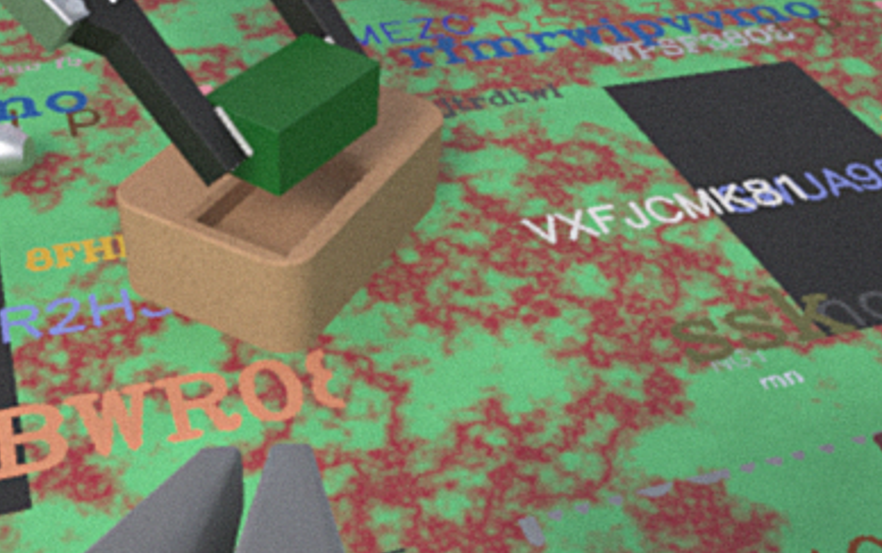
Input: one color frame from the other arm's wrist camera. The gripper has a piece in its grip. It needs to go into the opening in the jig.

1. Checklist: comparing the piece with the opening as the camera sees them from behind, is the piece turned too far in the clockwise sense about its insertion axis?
Yes
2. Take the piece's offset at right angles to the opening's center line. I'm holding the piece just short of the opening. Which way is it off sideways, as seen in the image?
Right.
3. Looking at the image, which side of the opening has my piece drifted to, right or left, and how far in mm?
Right, 2.5 mm
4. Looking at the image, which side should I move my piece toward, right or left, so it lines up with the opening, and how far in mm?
Left, 2.5 mm
